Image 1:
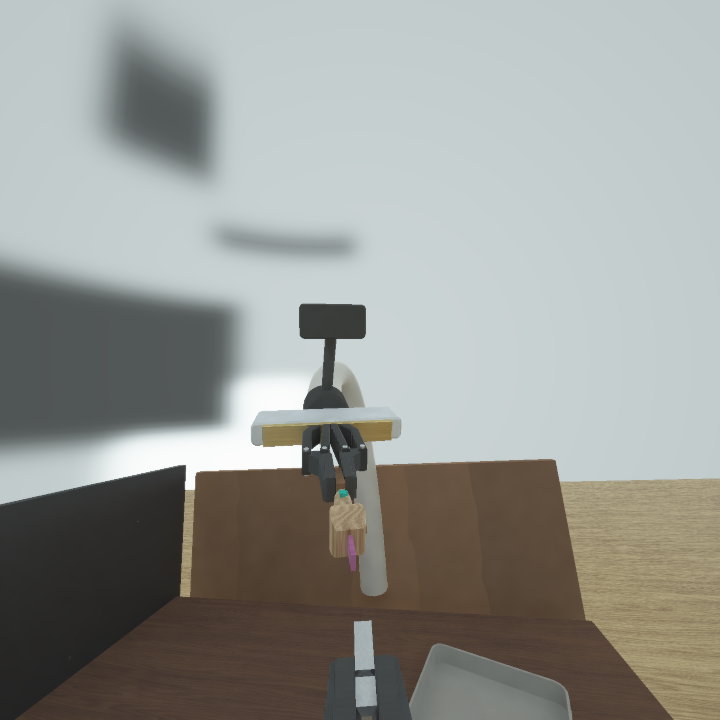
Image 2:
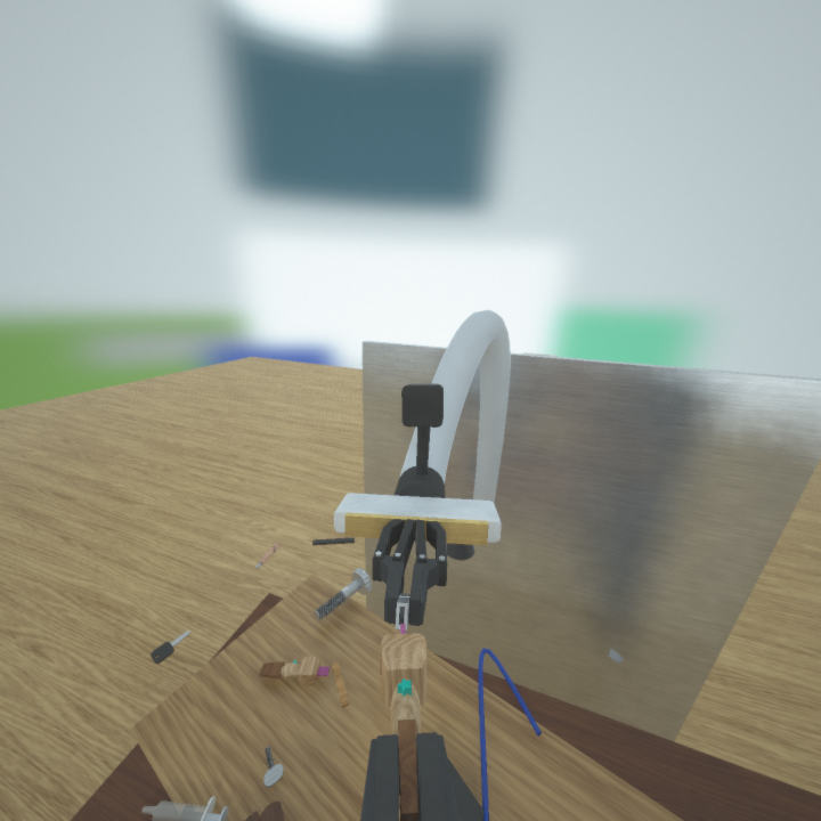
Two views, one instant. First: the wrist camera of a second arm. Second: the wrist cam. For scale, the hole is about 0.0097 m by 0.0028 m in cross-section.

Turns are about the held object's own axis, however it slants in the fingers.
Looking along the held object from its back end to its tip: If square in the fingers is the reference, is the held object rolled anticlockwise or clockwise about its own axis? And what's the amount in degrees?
0°
